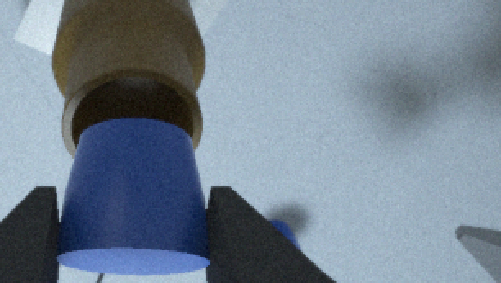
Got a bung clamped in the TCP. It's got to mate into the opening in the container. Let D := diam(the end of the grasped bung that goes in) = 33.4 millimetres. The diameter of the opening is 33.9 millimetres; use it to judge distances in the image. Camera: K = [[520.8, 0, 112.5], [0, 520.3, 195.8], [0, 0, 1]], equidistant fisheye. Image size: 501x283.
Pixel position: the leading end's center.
(135, 142)

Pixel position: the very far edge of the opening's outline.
(135, 177)

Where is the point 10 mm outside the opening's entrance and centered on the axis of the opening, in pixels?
(133, 152)

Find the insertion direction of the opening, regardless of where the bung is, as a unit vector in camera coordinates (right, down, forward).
[0.00, -0.67, 0.74]

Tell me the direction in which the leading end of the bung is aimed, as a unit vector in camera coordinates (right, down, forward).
[0.04, -0.95, 0.30]

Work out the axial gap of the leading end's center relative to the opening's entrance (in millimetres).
14.0 mm

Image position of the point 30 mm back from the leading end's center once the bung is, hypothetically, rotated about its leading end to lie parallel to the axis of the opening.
(140, 230)

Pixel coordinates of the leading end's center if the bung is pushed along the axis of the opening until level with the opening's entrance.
(133, 111)

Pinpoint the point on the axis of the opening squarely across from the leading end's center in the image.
(134, 162)

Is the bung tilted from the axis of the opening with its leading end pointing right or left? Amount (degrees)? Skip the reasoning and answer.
Right, 4°

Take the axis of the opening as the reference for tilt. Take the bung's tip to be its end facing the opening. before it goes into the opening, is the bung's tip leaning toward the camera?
yes

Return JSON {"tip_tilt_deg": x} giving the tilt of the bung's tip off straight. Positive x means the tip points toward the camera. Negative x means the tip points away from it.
{"tip_tilt_deg": 30}

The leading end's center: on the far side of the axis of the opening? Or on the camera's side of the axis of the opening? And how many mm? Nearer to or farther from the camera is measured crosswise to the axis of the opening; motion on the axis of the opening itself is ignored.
Camera's side, 6.2 mm
